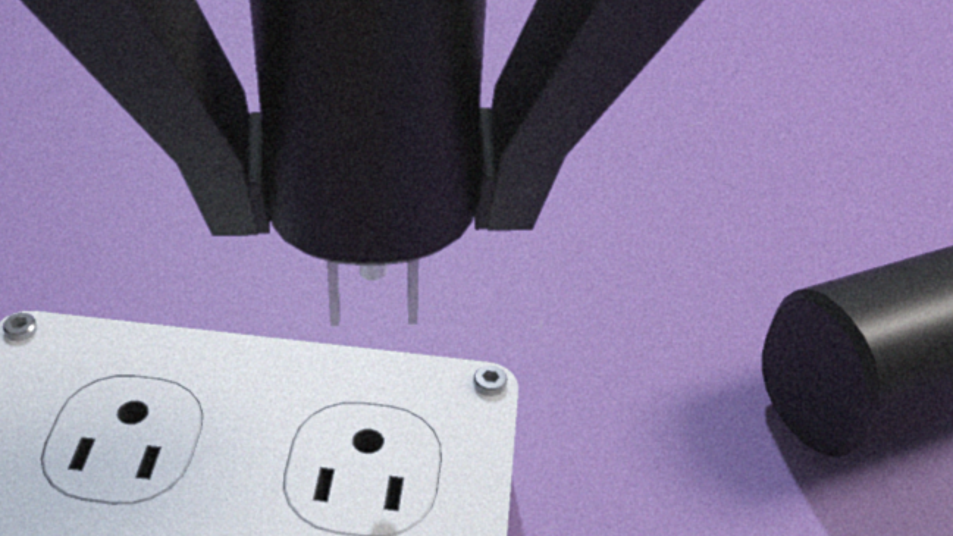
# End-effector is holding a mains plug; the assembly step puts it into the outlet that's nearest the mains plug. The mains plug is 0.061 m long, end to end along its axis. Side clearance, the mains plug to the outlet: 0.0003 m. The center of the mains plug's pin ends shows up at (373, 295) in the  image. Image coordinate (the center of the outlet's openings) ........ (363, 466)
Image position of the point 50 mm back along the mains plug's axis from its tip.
(368, 6)
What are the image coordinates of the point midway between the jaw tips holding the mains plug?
(371, 198)
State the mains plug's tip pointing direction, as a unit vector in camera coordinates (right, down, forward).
[0.02, 0.74, 0.67]
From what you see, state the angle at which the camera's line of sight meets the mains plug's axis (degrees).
52 degrees
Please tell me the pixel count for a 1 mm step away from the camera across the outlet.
4.4
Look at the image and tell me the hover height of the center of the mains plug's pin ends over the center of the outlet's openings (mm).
31.6 mm
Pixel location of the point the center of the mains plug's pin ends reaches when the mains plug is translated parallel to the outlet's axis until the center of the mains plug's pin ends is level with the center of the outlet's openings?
(372, 415)
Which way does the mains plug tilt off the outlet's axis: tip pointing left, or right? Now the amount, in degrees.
right, 1 degree
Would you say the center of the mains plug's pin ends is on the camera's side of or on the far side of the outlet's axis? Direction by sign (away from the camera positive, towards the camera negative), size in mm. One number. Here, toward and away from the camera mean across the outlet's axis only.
+12.0
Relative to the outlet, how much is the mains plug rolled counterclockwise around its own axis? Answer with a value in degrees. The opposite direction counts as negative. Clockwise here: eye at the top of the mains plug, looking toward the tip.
+9
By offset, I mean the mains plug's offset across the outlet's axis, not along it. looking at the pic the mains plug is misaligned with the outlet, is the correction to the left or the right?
to the left
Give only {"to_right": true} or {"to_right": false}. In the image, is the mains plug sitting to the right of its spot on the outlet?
{"to_right": true}
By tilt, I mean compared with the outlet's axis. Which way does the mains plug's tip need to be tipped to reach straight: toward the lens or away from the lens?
Away from the lens, by 6°.
